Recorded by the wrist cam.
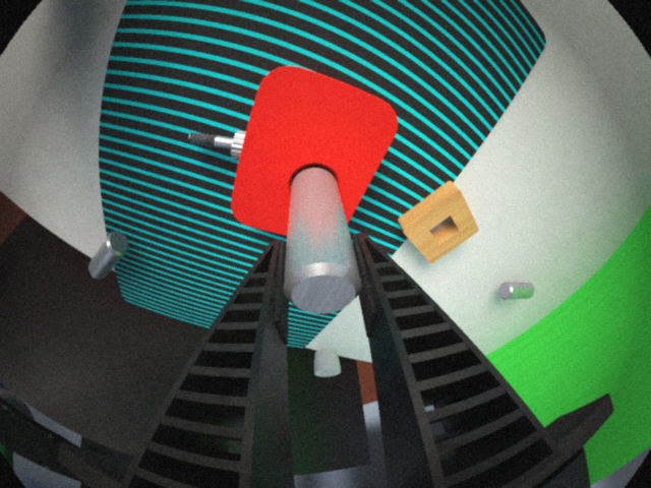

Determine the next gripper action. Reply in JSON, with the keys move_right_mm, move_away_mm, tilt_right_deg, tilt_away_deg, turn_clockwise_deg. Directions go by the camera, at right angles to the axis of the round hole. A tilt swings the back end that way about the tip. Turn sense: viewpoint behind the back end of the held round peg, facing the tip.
{"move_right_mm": -0.1, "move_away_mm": 0.0, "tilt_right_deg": 0, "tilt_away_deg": 0, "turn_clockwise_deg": 0}

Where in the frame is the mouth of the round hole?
(314, 186)

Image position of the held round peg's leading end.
(314, 186)

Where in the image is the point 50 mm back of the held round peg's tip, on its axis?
(320, 265)

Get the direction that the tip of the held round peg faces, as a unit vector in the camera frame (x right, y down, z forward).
[-0.07, -0.68, 0.73]

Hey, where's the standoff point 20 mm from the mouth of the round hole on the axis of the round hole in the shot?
(315, 209)

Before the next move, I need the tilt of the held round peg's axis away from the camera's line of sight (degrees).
26.6°

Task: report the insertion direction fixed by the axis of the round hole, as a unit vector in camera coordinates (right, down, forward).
[-0.07, -0.68, 0.73]

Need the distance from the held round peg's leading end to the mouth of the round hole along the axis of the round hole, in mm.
0 mm

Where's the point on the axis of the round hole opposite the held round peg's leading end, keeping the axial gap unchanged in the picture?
(314, 186)

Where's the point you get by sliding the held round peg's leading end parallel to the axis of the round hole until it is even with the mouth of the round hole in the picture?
(314, 186)
